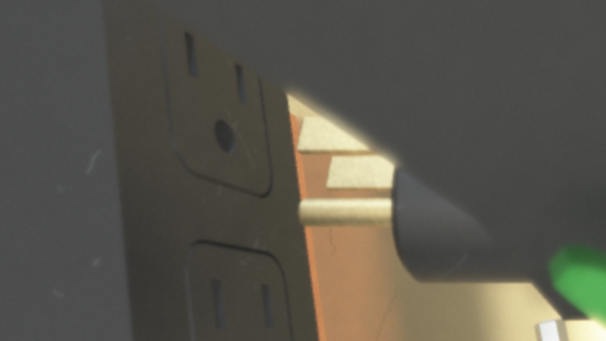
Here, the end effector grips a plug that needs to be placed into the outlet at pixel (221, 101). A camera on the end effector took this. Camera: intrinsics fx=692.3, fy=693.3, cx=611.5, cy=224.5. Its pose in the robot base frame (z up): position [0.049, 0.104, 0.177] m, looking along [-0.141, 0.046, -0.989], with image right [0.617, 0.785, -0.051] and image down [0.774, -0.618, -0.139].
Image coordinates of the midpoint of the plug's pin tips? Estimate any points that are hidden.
x=309, y=181
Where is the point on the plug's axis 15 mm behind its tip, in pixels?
x=398, y=181
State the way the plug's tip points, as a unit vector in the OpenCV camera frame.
[-1.00, 0.00, 0.00]
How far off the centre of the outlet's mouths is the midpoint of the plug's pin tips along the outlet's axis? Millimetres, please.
7.4 mm
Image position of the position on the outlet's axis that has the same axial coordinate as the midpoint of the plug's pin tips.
x=266, y=91
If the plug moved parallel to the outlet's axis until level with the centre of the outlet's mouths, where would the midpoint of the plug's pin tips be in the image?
x=267, y=190
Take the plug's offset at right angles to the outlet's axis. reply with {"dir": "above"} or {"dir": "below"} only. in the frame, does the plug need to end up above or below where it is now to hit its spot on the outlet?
{"dir": "above"}
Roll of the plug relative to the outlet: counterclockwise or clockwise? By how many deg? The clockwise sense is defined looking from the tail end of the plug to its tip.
clockwise, 17 deg
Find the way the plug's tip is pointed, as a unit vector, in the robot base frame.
[-0.62, -0.78, 0.05]
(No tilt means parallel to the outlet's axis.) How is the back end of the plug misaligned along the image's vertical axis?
Tilted down
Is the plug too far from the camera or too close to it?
Too far from the camera, by 5.6 mm.
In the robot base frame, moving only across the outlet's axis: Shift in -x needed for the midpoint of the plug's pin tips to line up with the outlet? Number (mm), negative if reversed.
11.1
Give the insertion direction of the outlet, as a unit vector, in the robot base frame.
[-0.46, -0.89, 0.00]
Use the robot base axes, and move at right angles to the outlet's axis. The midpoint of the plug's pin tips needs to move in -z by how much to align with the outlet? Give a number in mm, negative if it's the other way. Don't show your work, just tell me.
-10.7
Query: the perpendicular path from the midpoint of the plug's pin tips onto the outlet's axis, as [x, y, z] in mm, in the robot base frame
[-11.1, 5.7, 10.7]
